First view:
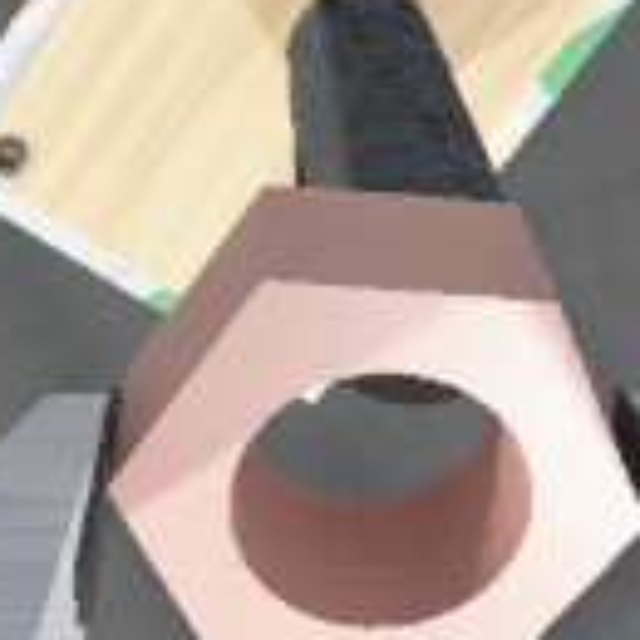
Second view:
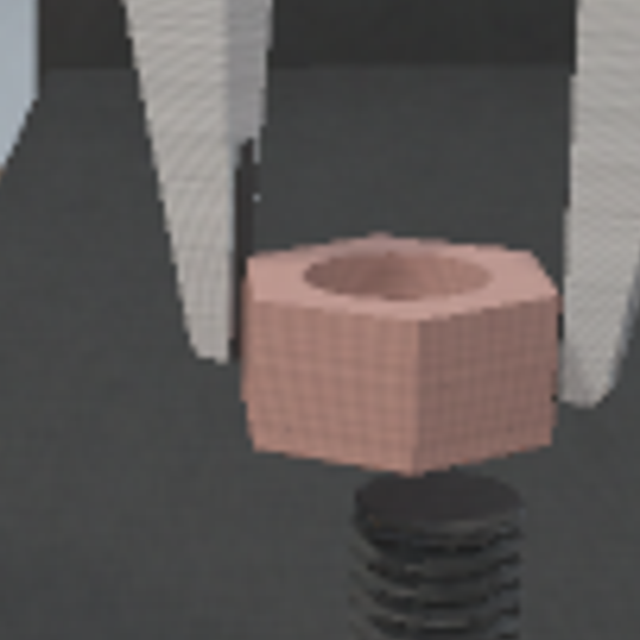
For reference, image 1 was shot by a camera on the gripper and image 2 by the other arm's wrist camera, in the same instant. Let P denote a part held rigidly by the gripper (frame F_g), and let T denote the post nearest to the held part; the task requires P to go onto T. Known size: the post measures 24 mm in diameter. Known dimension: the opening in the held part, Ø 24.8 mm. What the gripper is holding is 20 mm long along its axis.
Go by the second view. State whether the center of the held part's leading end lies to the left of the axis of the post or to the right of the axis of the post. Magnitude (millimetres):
Left, 7 mm

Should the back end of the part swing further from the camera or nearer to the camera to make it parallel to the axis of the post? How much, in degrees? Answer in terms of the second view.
Further, 1°

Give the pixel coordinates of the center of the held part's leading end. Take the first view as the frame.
(367, 386)

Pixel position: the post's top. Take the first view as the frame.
(422, 306)

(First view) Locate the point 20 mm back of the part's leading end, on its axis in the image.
(381, 505)

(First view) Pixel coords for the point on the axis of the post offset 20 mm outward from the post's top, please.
(444, 403)

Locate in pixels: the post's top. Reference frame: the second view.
(439, 495)

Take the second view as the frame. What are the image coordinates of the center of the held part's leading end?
(392, 421)

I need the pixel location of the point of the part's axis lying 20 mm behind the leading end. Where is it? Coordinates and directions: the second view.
(396, 278)

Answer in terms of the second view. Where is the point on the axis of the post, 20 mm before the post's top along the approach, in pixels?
(445, 355)

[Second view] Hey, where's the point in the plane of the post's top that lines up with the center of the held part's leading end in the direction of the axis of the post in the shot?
(389, 495)

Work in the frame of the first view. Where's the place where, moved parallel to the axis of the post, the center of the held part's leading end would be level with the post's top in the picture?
(360, 335)
